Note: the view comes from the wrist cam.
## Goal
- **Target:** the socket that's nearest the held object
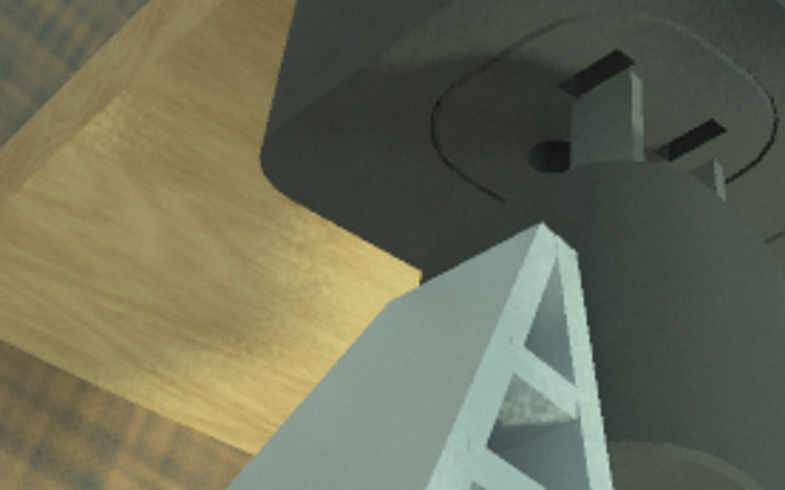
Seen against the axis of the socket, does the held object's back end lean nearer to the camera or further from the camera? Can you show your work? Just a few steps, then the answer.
If it were straight, the held object would be seen about 53° from end-on
It's seen about 43° from end-on
Its back end leans 53 - 43 = 10° nearer to the camera, so its leading end points further from the camera
Final answer: nearer

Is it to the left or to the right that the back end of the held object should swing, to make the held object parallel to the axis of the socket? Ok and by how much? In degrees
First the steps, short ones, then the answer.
Leading end at [602, 159]
20 mm back along its center line: [602, 330]
If it were straight, that would be at [599, 354]
The difference has a component of 2.5 px to the right
At about 12.5 px/mm, that's 2.5 / 12.5 = 0.2 mm
Its back end leans asin(0.2 / 20) = 1° that way, so its leading end points to the left
Final answer: 1° left

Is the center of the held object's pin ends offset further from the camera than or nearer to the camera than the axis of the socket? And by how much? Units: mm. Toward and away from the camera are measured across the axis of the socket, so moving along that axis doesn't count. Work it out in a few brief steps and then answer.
Leading end at [602, 159], socket at [603, 132]
Gap along the axis ≈ 3.1 mm
Pushed straight in, it lands at [603, 133]
Its miss has a component of 0.3 px further from the camera
Scale that way ≈ 6.78 px/mm
Offset = 0.3 / 6.78 = 0.0 mm
Final answer: 0.0 mm

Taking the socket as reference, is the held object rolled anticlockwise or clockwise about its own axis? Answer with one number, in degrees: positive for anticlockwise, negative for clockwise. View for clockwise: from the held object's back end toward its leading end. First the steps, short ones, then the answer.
Across its leading end, its midline runs from [532, 198] to [677, 118]
Matched to the socket, that would run from [538, 203] to [671, 112]
So it's rolled about 6° clockwise
Final answer: -6

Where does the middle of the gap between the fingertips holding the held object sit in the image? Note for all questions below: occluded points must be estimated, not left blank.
[603, 379]

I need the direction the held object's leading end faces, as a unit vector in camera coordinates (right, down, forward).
[0.00, -0.61, 0.79]

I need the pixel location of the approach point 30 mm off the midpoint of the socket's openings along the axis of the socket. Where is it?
[598, 430]
